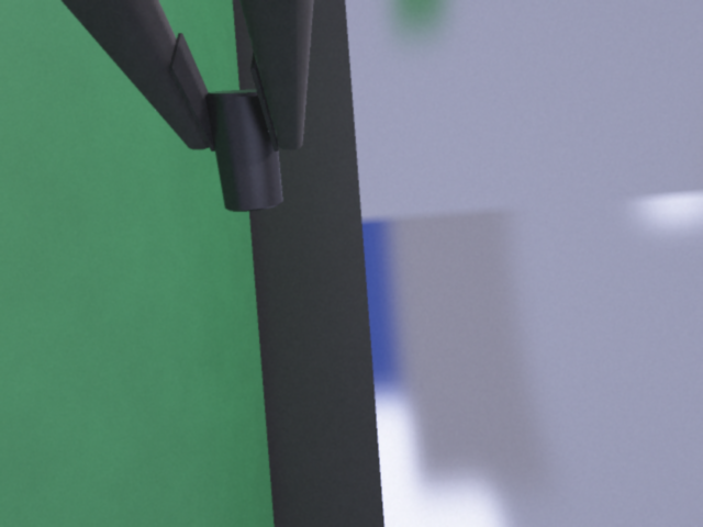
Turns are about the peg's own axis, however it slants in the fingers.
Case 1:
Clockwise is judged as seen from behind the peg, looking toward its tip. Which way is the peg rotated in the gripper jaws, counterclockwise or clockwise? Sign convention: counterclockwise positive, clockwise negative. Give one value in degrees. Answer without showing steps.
+22
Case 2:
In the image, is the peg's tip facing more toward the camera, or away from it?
away
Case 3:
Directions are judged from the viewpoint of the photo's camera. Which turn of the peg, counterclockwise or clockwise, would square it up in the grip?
clockwise
